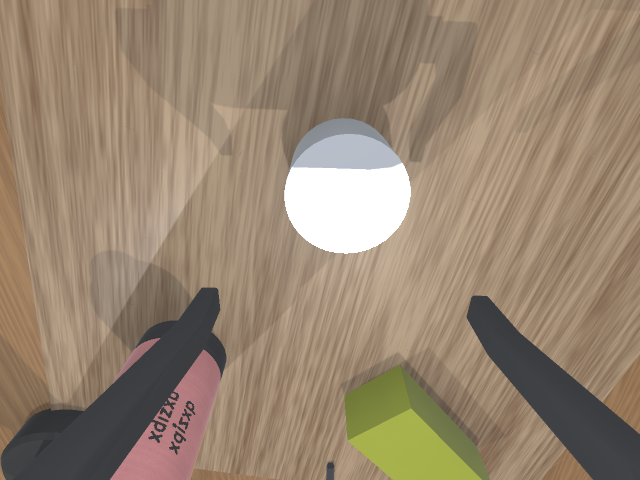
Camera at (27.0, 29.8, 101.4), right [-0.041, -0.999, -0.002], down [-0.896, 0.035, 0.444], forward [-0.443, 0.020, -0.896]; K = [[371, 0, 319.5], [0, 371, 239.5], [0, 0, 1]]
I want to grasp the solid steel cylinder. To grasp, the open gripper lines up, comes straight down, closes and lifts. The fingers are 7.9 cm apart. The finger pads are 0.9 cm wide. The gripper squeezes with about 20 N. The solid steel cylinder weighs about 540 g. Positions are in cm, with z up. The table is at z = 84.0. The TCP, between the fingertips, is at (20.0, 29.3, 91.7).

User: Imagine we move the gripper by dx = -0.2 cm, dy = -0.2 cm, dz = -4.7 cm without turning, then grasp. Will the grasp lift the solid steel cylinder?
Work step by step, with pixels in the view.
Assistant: Open fingertips: (252, 239) and (435, 245)
Their height above the table: 3.0 cm
Way in: clear.
The fingers overlap it by 0.7 cm from their tips.
They meet a corner or a slope.
That's too steep for friction to hold.
Answer: No.

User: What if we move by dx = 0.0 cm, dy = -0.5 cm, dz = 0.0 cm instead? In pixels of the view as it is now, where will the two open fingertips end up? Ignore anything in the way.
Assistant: (236, 299) and (485, 306)

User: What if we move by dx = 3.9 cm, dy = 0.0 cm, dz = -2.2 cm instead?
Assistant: (216, 158) and (460, 166)
